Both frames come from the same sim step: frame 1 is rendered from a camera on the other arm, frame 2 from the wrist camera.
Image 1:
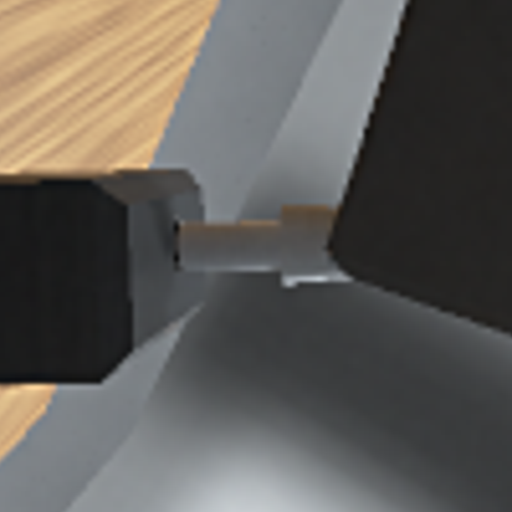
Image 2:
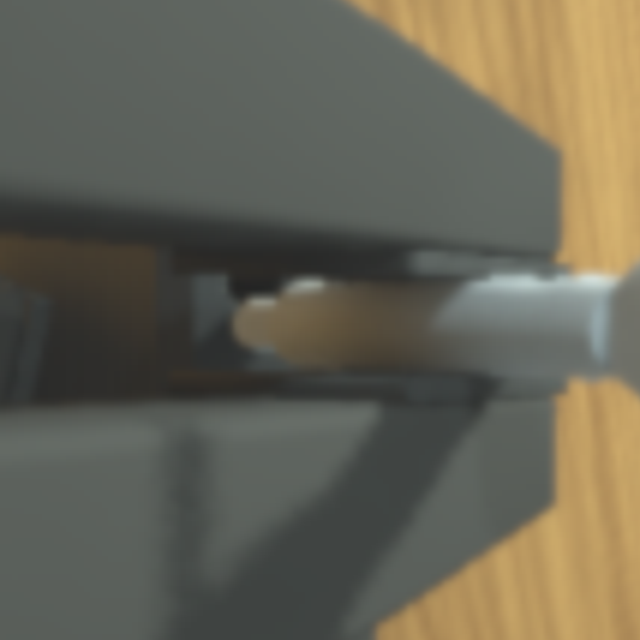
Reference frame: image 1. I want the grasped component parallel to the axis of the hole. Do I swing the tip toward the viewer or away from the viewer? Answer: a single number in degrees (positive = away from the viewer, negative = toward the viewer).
0.0
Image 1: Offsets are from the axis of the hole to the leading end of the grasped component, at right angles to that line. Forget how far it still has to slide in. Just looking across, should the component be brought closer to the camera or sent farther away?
farther away
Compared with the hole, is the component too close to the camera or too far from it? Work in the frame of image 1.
Too close
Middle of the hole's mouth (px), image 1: (179, 245)
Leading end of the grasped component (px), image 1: (182, 246)
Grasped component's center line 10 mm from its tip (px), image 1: (315, 243)
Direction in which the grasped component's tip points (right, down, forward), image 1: [-1.00, 0.02, 0.04]
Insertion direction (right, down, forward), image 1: [-1.00, 0.02, 0.04]
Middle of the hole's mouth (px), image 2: (256, 283)
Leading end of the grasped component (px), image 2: (259, 324)
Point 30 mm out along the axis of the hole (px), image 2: (495, 279)
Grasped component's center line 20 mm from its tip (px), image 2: (410, 326)
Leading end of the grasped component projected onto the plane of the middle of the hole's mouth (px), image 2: (254, 324)
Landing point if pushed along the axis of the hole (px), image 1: (171, 246)
